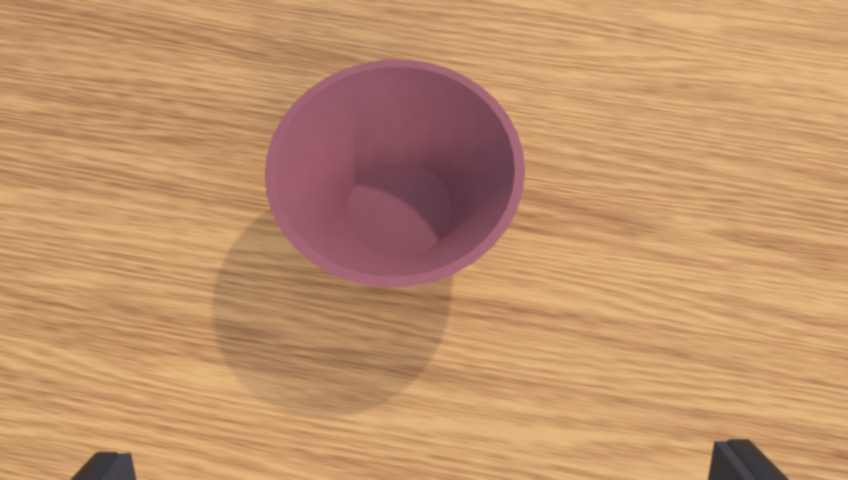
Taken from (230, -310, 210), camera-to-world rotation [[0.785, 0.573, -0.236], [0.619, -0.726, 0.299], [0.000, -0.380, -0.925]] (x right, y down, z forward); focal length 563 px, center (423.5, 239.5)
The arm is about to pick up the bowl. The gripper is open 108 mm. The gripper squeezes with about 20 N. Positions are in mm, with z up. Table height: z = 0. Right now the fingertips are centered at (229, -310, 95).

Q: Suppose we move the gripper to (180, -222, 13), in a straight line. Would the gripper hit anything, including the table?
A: Yes

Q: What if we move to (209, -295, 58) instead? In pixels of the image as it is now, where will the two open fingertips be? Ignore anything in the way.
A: (194, 377) and (601, 370)

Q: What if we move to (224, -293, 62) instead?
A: (236, 405) and (662, 396)

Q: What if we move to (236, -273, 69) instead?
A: (318, 365) and (752, 357)

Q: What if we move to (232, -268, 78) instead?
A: (313, 332) and (765, 324)
